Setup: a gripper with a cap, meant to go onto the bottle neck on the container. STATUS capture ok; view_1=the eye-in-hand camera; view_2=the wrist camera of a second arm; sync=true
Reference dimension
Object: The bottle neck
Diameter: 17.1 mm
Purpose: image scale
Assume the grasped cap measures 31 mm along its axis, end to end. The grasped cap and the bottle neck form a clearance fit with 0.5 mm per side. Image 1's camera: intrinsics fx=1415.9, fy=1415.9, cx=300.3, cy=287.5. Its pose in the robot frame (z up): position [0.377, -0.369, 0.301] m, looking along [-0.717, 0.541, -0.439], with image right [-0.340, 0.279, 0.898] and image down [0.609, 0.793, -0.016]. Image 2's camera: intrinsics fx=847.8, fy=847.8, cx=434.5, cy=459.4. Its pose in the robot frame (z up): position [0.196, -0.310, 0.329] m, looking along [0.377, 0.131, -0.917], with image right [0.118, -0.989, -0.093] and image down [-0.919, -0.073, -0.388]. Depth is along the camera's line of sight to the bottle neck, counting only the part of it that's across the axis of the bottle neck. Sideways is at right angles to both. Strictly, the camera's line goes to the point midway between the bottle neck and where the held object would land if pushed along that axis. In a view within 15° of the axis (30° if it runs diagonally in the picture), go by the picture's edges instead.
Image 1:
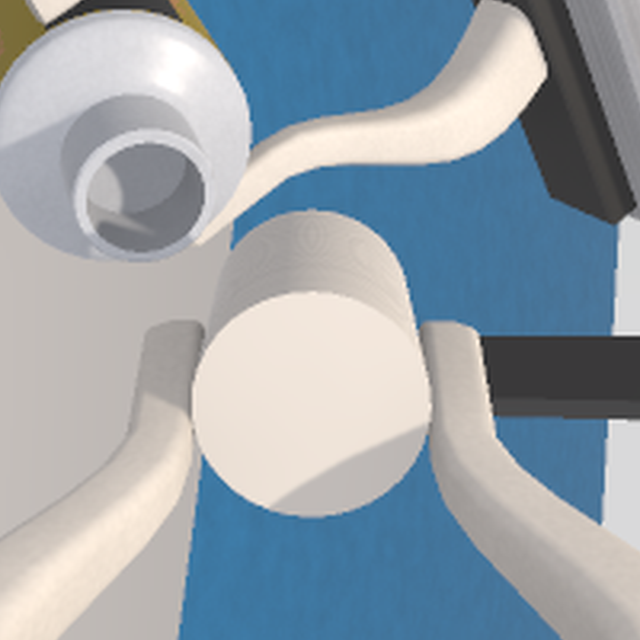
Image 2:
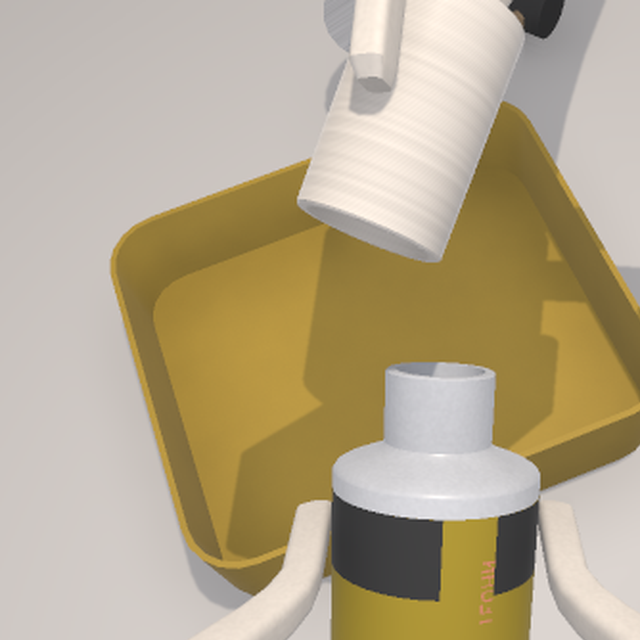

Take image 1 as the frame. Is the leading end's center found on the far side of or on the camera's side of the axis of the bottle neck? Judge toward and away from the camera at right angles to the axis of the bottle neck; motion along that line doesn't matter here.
far side
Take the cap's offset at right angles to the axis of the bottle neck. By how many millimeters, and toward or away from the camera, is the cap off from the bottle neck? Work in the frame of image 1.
10.1 mm away from the camera.
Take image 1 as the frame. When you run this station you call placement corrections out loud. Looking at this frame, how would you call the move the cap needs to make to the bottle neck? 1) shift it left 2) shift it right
1
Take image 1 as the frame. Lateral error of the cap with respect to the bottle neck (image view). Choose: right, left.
Right
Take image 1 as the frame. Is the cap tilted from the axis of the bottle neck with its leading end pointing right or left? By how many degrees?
right, 9°
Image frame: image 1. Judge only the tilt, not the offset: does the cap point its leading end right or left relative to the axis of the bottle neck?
right
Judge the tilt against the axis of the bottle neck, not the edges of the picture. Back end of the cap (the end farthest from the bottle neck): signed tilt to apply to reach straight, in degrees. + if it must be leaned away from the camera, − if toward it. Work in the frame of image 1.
19°
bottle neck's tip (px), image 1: (146, 198)
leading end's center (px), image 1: (311, 303)
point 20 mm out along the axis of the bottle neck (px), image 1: (180, 279)
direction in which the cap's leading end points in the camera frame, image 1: [0.01, -0.28, 0.96]
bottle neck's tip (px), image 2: (440, 369)
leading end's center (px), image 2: (368, 233)
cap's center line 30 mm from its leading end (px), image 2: (448, 20)
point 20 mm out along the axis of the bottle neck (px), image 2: (446, 236)
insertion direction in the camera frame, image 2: [-0.04, 0.97, 0.25]
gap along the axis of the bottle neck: 19.9 mm
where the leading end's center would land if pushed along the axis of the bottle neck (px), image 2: (366, 378)
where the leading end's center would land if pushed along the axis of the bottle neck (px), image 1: (266, 223)
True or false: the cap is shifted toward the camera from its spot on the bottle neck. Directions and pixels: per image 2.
True
